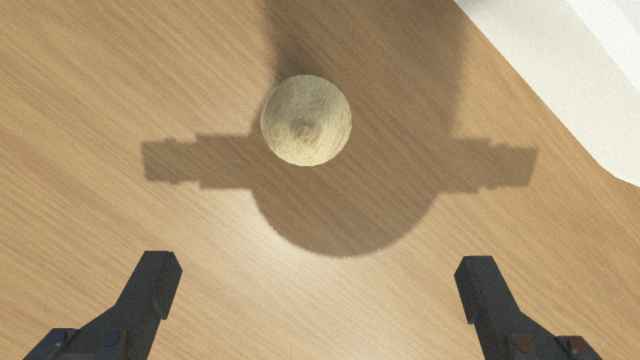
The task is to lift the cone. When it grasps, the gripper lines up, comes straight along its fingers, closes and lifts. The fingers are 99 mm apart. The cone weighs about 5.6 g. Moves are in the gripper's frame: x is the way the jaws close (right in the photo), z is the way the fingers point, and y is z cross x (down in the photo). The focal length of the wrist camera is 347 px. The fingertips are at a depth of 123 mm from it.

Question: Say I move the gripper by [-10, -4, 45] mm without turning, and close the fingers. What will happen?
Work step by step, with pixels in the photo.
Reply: Open fingertips: [184, 167] and [410, 170]
Their height above the table: 9 mm
Way in: clear.
Between the pads: nothing. They close 3 mm short of it.
Answer: The fingers miss it, and close on air.

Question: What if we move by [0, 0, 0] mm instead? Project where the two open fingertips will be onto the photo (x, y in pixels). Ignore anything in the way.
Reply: [178, 261] and [458, 265]

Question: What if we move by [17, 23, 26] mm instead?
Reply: [247, 240] and [465, 243]

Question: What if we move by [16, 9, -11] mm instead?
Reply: [223, 301] and [506, 306]

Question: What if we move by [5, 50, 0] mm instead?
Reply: [219, 321] and [436, 324]

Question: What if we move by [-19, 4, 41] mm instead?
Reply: [166, 186] and [388, 190]

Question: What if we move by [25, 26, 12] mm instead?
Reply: [260, 270] and [489, 273]

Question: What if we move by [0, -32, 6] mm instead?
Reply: [156, 184] and [482, 189]
